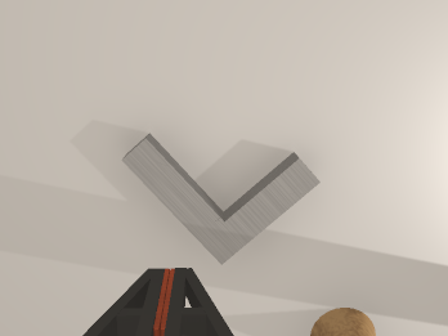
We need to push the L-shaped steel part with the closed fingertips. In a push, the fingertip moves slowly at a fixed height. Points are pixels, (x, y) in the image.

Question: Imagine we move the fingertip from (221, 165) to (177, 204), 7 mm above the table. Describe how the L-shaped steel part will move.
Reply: It slides, and turns counterclockwise by about 20° (seen from above).
